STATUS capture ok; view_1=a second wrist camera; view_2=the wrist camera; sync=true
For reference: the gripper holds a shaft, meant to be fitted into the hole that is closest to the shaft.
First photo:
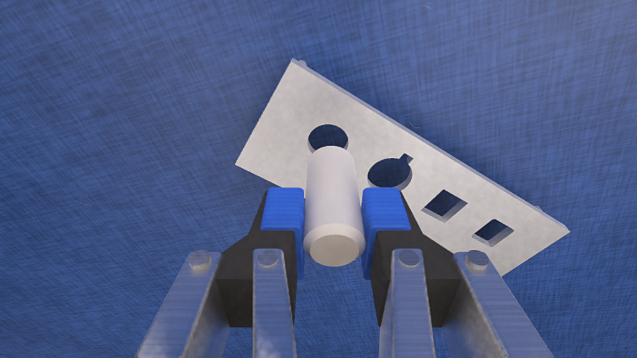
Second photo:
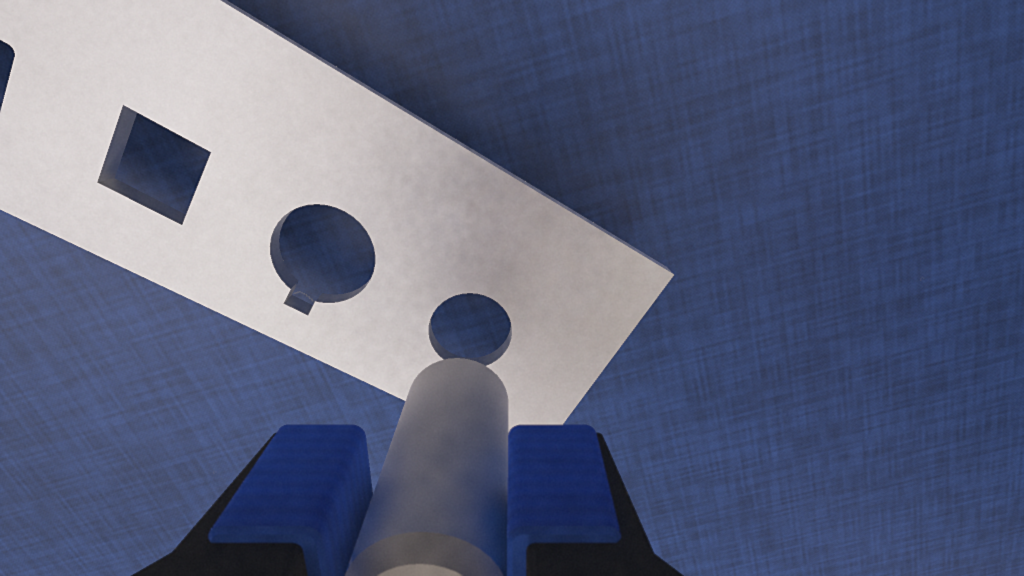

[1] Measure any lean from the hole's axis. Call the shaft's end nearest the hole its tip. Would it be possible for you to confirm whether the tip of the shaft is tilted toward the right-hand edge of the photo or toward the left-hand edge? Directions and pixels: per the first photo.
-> It is tilted toward the left-hand edge.
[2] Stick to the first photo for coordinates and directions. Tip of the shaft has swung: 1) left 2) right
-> 1
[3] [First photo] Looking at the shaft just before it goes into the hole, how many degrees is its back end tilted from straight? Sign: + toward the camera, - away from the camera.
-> -2°
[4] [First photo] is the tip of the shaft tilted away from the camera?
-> no
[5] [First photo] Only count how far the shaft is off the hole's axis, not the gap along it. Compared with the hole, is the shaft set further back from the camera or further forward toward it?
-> Further forward
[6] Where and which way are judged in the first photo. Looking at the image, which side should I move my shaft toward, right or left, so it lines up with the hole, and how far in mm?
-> Left, 1.3 mm
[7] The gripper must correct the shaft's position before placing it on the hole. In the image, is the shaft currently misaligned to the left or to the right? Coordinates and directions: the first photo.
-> To the right
